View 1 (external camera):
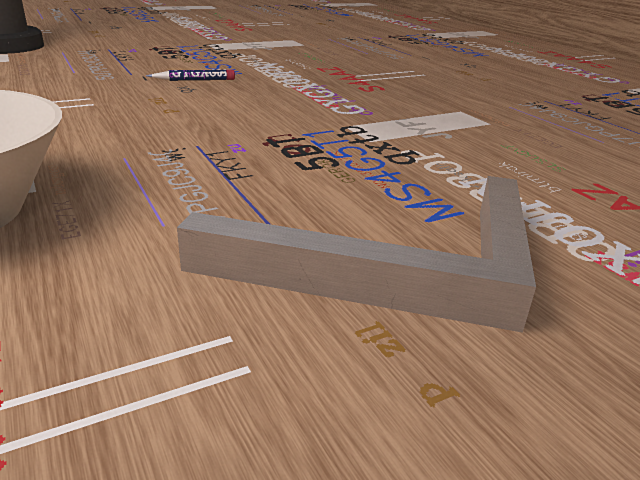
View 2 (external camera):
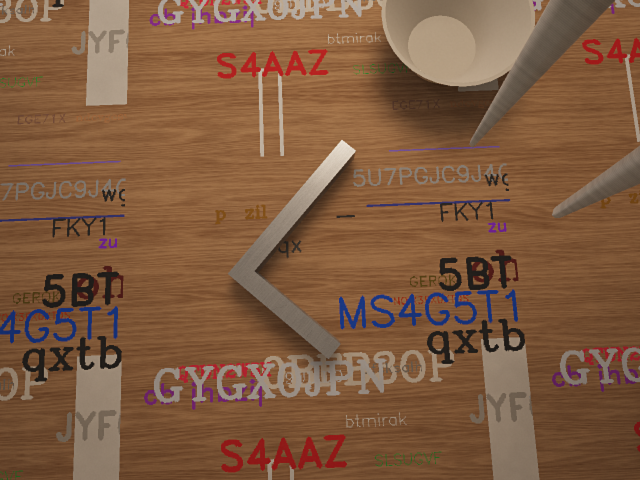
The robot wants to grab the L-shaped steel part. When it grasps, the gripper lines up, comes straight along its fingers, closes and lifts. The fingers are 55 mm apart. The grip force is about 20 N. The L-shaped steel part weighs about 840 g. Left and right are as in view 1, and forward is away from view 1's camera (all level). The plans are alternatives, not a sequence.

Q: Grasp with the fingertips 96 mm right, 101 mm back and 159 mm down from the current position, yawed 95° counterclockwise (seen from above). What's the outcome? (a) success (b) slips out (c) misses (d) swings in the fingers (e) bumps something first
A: e

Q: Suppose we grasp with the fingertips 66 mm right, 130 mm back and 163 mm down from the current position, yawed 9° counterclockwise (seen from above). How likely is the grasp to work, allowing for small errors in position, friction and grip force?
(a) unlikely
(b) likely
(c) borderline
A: b

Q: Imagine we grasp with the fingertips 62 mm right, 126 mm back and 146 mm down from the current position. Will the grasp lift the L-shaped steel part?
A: No.

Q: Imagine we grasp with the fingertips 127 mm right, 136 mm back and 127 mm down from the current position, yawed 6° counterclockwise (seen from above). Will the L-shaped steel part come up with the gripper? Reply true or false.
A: false

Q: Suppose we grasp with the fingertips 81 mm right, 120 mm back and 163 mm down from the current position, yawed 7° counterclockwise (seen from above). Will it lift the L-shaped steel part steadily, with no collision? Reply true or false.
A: true

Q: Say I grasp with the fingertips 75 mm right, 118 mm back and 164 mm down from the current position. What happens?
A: It's held firmly, and lifts cleanly.

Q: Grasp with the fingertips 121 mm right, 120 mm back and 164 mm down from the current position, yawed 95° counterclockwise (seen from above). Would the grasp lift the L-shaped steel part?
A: No.

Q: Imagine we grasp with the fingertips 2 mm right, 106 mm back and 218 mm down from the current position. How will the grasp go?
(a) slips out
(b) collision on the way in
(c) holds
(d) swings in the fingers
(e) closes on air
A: b

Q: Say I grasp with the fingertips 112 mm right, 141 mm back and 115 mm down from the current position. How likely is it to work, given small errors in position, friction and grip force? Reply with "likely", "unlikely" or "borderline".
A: unlikely
